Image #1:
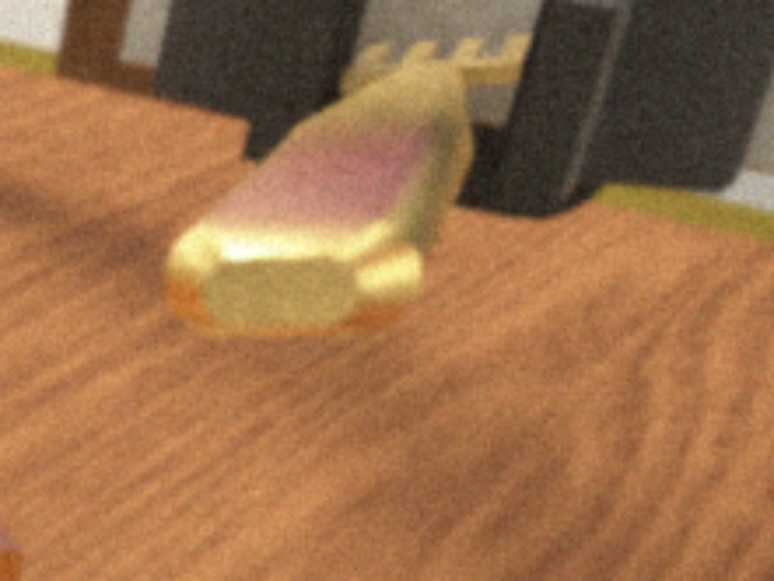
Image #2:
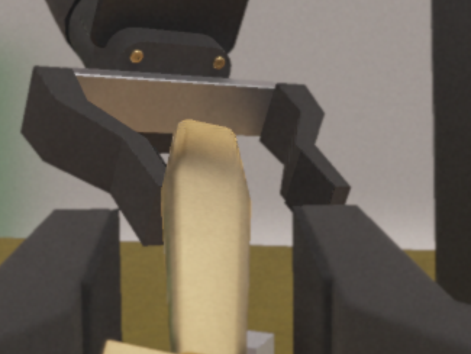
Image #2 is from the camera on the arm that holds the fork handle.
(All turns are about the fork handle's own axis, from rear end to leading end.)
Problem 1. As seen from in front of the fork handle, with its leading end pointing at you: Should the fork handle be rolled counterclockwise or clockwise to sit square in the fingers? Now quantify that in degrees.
13° clockwise
